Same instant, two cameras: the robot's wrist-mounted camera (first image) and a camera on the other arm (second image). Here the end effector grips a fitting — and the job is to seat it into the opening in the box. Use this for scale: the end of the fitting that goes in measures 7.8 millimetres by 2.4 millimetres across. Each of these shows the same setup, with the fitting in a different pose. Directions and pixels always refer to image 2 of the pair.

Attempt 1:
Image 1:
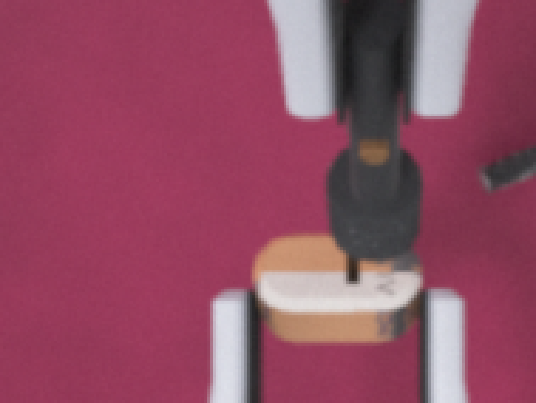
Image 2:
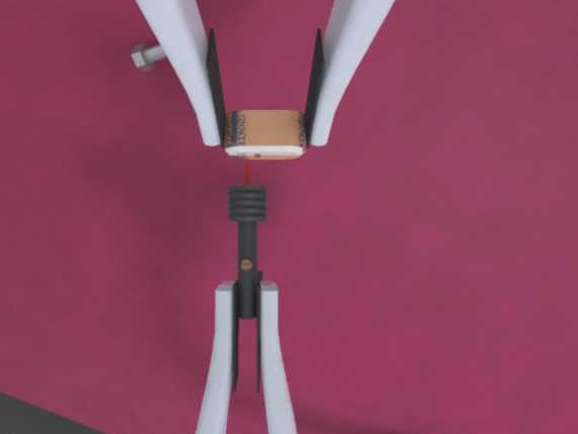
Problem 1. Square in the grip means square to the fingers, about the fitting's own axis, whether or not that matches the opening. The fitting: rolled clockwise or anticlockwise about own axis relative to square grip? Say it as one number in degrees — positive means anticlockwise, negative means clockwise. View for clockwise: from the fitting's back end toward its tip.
0.0

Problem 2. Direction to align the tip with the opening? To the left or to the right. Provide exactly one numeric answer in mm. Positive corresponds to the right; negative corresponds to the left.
4.1

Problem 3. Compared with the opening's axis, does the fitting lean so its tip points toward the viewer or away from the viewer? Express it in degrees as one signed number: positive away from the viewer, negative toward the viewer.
0.0

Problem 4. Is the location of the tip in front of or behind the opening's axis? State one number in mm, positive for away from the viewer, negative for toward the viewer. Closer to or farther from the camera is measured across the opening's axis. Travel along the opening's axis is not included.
2.2

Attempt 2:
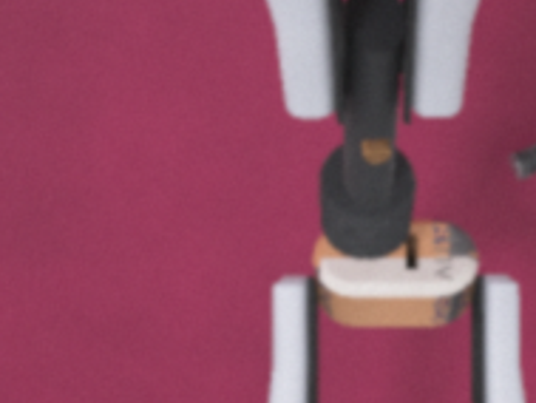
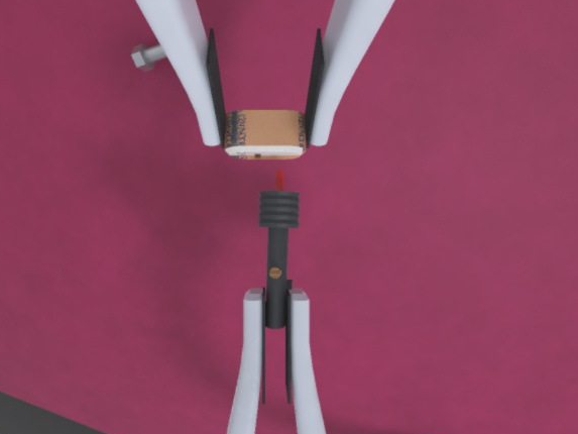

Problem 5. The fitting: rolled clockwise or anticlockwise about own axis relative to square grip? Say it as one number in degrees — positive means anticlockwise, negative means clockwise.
7.5

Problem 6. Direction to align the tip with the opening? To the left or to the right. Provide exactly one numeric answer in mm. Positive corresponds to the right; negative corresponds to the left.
-9.2

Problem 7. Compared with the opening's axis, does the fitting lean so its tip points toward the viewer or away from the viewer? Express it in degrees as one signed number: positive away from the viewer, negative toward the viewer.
-0.1

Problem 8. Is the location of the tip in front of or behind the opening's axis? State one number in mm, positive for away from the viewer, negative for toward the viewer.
-1.7

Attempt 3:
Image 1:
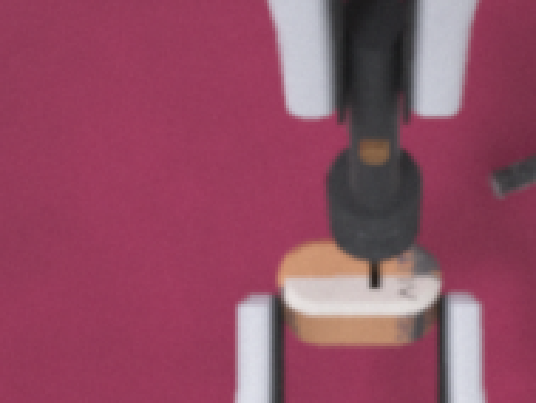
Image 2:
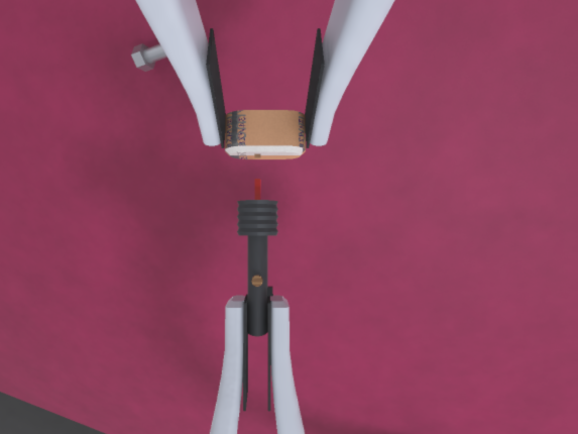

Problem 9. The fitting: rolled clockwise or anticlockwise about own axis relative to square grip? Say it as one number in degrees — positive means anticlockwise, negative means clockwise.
0.0

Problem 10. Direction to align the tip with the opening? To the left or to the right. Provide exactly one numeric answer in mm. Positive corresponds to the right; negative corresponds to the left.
0.0

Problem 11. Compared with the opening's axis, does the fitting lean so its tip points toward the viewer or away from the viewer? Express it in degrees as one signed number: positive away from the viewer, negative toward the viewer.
0.0

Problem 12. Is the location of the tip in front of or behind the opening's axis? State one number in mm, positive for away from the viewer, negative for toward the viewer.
0.0

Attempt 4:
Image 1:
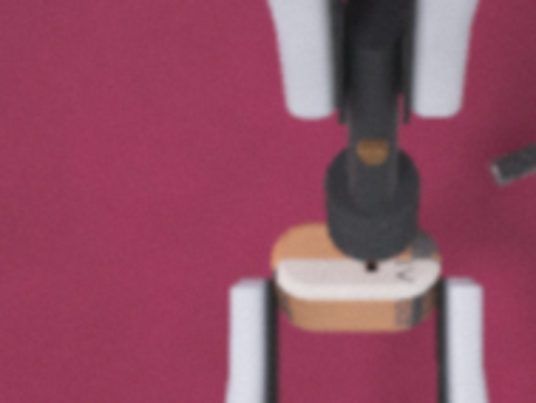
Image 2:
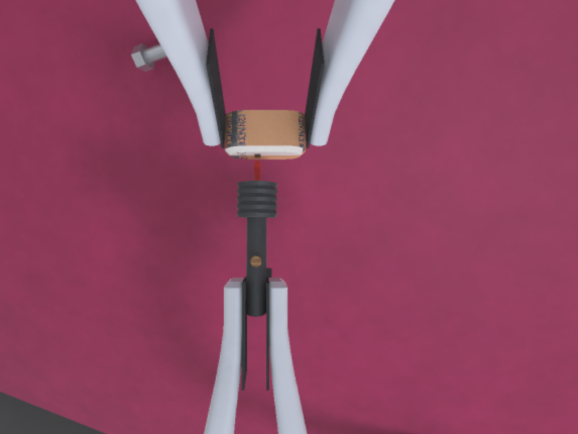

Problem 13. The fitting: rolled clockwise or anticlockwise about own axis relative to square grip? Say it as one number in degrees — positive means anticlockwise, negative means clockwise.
0.0

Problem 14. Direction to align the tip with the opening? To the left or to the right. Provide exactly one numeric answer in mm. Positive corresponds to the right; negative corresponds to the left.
0.0

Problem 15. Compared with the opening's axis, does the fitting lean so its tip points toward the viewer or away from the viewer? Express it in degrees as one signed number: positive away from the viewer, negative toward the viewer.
-0.2

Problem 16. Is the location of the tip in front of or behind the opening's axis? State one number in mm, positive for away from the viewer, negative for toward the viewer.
0.0

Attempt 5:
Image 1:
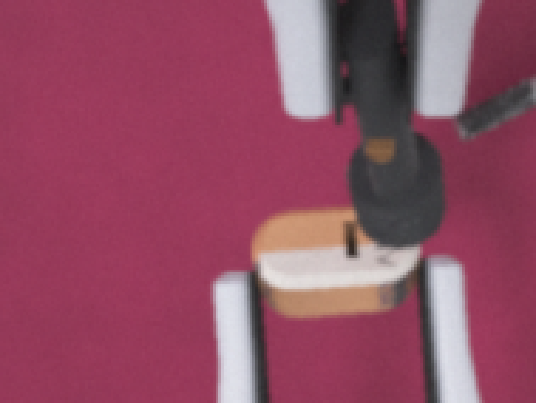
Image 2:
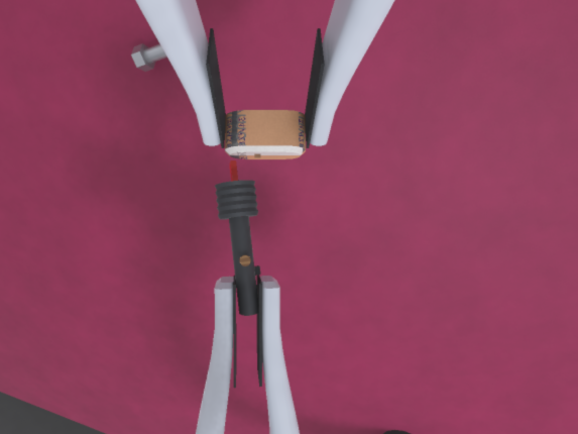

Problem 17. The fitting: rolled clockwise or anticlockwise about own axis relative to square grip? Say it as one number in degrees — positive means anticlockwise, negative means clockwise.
-4.6

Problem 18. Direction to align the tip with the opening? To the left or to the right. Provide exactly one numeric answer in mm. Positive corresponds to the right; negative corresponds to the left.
10.3

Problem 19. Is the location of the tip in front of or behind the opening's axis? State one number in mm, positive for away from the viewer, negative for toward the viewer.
0.8
